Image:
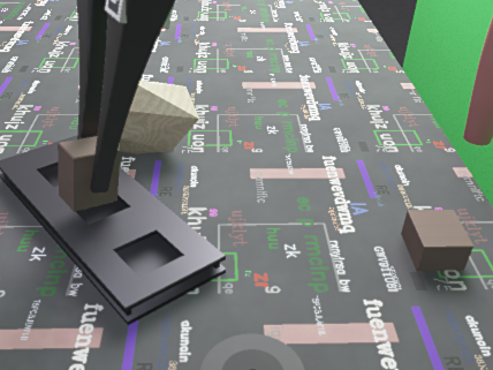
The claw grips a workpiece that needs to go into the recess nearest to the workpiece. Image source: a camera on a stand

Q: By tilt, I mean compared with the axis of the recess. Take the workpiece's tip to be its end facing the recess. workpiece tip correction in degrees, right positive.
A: 11

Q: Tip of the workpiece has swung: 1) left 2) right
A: 1

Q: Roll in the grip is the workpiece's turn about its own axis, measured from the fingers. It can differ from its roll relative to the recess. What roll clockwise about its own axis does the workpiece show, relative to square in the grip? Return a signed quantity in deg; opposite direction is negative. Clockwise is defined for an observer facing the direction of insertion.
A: -7

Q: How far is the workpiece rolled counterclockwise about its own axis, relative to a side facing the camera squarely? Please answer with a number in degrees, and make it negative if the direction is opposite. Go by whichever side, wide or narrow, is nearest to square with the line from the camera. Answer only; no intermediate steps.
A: +29

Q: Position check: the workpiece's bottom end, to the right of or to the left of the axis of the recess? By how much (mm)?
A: 7.6 mm left

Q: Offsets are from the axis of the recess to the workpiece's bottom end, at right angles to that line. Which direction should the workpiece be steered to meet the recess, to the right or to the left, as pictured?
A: It should be steered to the right.

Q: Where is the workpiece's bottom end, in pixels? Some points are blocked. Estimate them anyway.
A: (88, 198)

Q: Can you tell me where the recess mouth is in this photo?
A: (102, 208)

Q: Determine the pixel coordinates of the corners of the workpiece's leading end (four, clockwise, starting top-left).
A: (60, 196), (101, 186), (116, 201), (74, 211)

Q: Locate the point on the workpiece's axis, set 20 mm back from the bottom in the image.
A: (89, 172)

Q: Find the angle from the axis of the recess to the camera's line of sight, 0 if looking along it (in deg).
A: 55

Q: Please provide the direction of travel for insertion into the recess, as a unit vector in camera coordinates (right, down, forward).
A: [-0.02, 0.75, 0.66]

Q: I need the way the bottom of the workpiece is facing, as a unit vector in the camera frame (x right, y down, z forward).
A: [-0.20, 0.77, 0.61]

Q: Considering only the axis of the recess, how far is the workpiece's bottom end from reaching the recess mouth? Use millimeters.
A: 9.7 mm

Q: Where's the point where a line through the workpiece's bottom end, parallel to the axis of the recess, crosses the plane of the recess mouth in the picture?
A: (90, 210)
